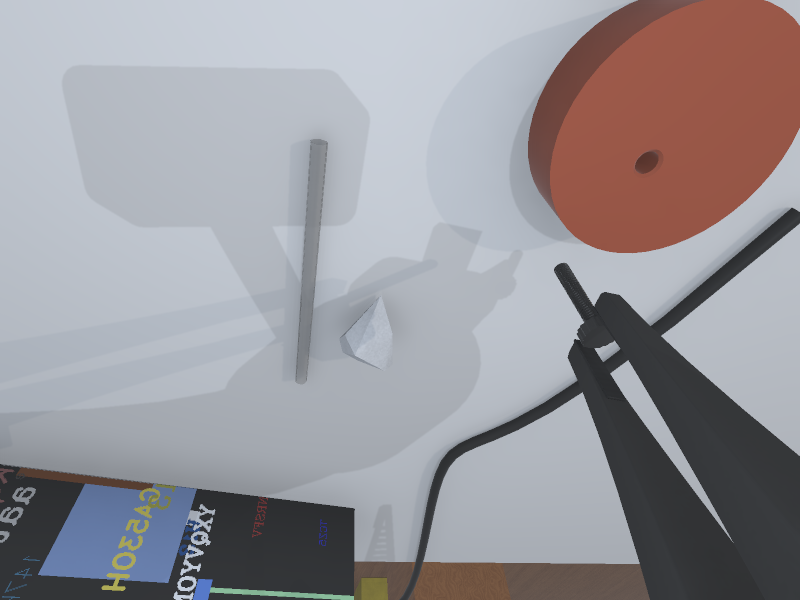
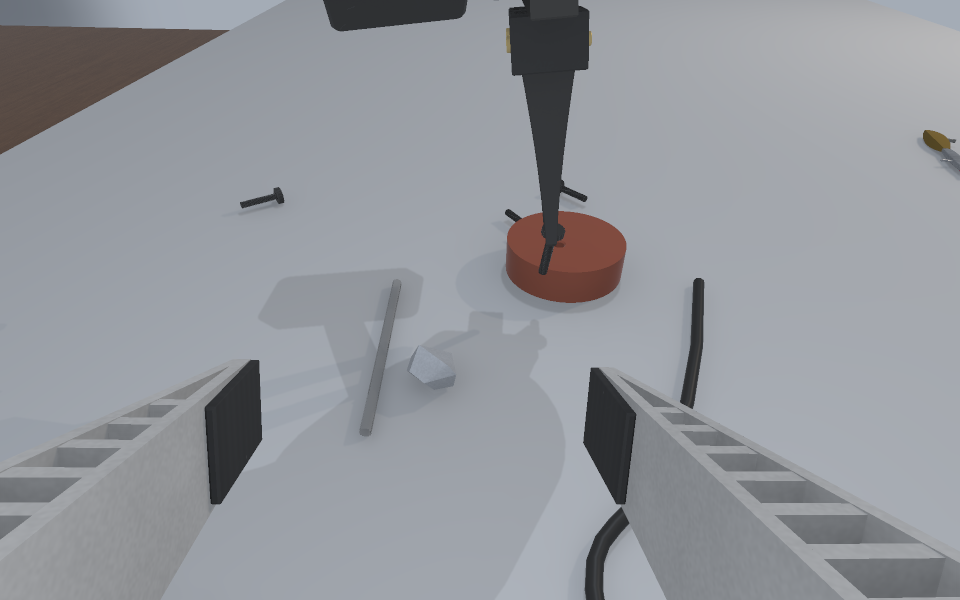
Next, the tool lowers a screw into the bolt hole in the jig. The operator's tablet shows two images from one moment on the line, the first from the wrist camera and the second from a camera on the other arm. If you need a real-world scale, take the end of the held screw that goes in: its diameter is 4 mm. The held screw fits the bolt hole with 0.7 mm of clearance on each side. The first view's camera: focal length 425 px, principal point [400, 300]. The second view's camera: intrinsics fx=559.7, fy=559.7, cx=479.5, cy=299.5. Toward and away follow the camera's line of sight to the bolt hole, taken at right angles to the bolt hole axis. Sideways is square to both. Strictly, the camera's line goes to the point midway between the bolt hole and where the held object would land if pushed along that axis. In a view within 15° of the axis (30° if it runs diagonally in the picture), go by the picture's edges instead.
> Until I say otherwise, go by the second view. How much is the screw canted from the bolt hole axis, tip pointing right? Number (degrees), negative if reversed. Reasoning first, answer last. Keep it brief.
Tip at [542, 272]
10 mm back along its center line: [547, 254]
If it were straight, that would be at [544, 252]
The difference has a component of 2.9 px right
At about 2.37 px/mm, that's 2.9 / 2.37 = 1.2 mm
Its rear end leans asin(1.2 / 10) = 7° that way, so its tip points left
Answer: -7

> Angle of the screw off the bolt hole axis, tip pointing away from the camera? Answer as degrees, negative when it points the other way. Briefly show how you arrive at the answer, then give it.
If it were straight, the screw would be seen about 56° from end-on
It's seen about 50° from end-on
Its rear end leans 56 - 50 = 6° towards the camera, so its tip points away from the camera
Answer: +6

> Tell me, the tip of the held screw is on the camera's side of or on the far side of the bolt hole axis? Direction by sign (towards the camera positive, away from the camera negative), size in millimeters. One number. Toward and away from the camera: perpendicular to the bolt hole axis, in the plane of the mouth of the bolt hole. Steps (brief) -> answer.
The second view: tip at [542, 272], bolt hole at [558, 243]
The first view: tip at [560, 267], bolt hole at [648, 163]
Let g be the gap along the axis, d the offset away from the second view's camera, and s the offset to the right in the second view
s ≈ -6.1 mm
In the second view it looks -12.9 mm out along the axis: 0.86 g + 0.51 d + 0.01 s = -12.9
In the first view it looks 31.2 mm across the axis (down is positive): -0.98 d - 0.18 s = 31.2
Solving: g = 3.3 mm, d = -30.7 mm
Answer: +30.7
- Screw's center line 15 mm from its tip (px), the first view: [585, 308]
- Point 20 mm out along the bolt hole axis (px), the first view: [701, 201]
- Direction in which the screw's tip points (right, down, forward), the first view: [-0.15, -0.72, 0.67]
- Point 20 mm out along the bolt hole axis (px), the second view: [563, 206]
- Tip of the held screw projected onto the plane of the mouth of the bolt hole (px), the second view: [541, 278]
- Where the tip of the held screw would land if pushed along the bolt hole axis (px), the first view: [556, 261]

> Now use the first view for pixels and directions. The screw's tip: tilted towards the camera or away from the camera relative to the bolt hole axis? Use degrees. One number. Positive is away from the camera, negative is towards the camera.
-9

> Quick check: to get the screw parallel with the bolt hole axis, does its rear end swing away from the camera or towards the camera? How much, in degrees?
9° towards
